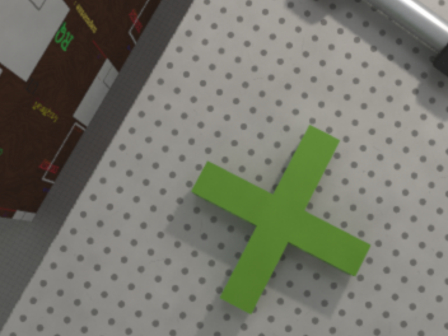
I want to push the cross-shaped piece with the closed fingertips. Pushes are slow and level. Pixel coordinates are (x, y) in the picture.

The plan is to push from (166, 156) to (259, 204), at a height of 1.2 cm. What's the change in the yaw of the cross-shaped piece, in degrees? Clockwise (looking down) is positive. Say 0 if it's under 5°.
0

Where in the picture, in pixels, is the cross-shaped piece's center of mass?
(279, 219)
